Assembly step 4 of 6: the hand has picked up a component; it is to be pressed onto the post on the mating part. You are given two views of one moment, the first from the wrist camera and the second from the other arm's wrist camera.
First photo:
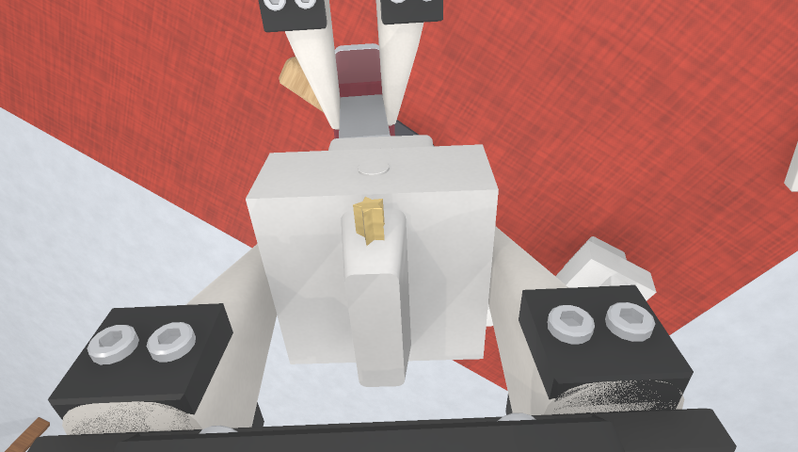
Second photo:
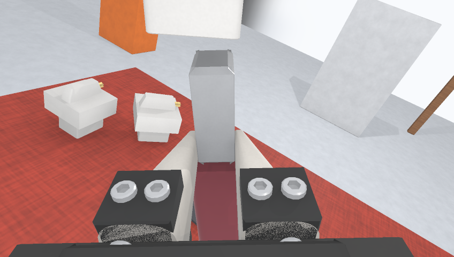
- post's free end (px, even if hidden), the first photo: [367, 172]
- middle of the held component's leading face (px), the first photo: [384, 191]
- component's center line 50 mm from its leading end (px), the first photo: [377, 331]
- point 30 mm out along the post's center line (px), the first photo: [372, 230]
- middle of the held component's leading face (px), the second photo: [197, 24]
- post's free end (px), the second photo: [212, 57]
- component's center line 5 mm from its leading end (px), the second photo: [198, 7]
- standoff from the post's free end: 10.9 mm
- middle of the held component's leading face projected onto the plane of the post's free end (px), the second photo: [200, 57]
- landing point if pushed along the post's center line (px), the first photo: [382, 173]

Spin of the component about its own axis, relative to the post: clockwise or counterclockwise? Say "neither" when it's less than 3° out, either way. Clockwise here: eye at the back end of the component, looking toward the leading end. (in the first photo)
neither

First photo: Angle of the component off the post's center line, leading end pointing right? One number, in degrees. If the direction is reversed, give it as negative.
5

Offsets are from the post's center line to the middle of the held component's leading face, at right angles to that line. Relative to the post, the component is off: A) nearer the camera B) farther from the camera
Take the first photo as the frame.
B

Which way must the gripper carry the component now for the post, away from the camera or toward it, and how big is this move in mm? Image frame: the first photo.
Toward the camera, 0.7 mm.
